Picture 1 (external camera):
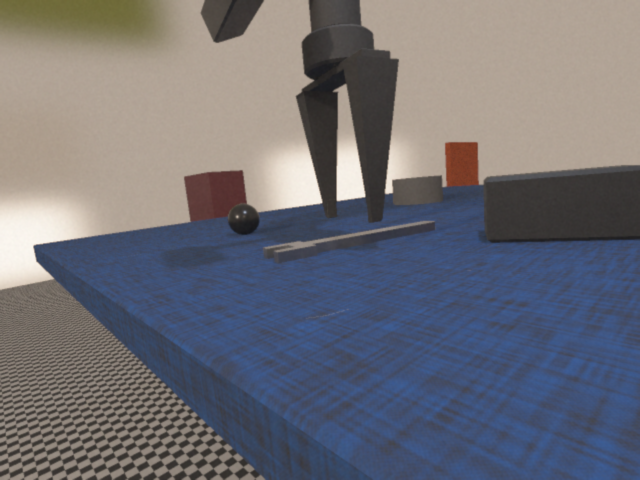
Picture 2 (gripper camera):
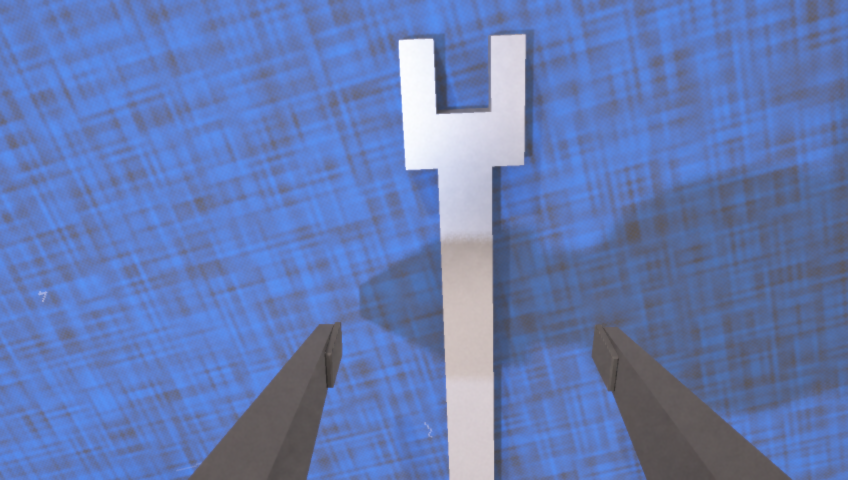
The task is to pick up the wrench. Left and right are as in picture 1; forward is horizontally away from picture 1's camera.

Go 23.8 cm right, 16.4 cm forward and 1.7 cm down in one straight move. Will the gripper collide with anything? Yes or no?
Yes
